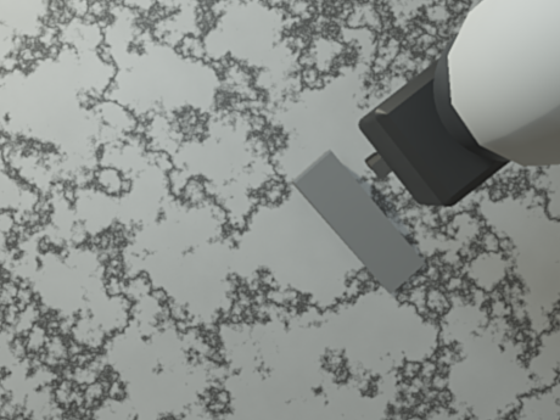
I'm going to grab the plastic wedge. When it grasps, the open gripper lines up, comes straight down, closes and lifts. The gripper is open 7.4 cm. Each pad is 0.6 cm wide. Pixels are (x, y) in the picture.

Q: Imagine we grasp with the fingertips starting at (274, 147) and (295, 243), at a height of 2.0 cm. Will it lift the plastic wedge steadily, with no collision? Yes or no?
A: No
